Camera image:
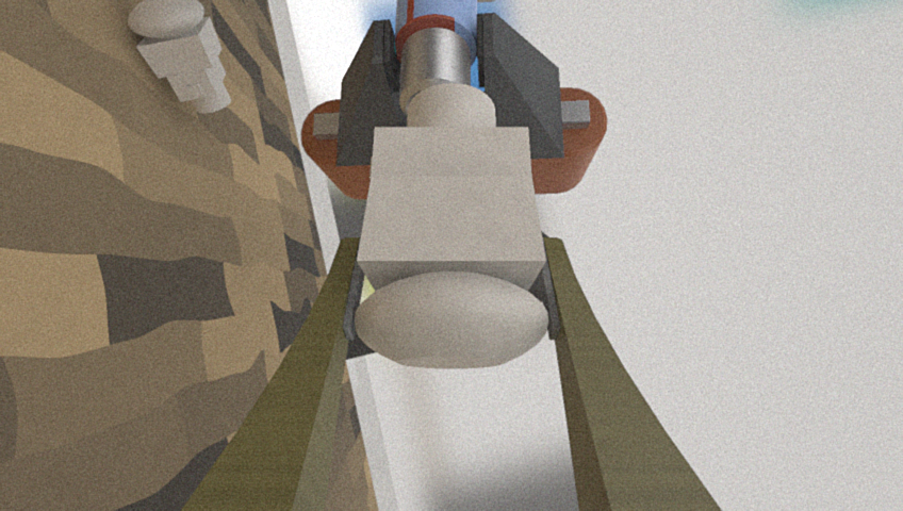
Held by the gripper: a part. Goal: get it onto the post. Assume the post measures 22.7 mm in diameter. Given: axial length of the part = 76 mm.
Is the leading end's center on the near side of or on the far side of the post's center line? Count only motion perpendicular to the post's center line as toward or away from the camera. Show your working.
Leading end at (451, 113), post at (435, 109)
Gap along the axis ≈ 2.2 mm
Pushed straight on, it lands at (451, 107)
Its miss has a component of 1.7 px to the near side
Scale that way ≈ 2.11 px/mm
Offset = 1.7 / 2.11 = 0.8 mm
Answer: Near side
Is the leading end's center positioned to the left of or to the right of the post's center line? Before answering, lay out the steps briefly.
Leading end at (451, 113), post at (435, 109)
Gap along the axis ≈ 2.2 mm
Pushed straight on, it lands at (451, 107)
Its miss has a component of 16.1 px right
Scale that way ≈ 3.18 px/mm
Offset = 16.1 / 3.18 = 5.1 mm
Answer: Right
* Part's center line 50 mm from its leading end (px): (451, 265)
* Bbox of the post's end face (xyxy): [405, 88, 464, 127]
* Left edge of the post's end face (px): (405, 108)
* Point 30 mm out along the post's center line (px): (434, 193)
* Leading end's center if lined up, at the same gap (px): (435, 115)
